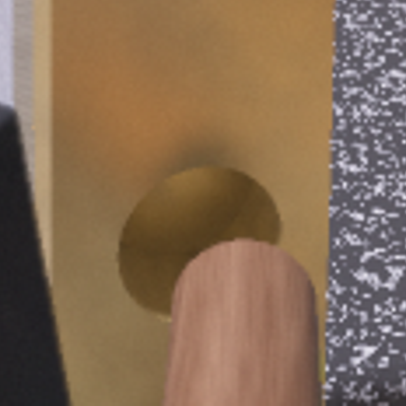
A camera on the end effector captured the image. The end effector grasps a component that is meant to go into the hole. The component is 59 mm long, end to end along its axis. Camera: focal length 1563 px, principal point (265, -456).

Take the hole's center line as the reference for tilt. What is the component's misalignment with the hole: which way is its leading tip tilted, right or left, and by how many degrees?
Right, 14.1 degrees

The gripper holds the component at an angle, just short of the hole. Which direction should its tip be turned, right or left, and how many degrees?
Left, 14.1 degrees

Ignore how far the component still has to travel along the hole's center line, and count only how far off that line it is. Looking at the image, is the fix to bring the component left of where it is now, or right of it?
The fix is to bring it left.

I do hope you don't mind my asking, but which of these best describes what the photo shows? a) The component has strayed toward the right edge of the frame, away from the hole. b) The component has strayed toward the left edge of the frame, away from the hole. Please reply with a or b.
a

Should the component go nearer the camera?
Yes

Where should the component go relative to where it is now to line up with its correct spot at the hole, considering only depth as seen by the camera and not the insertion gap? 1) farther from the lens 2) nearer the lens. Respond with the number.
2

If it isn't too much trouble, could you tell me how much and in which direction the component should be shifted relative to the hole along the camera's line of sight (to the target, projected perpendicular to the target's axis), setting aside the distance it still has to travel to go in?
1 mm toward the camera

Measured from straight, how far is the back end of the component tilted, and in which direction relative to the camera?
5.0°, toward the camera
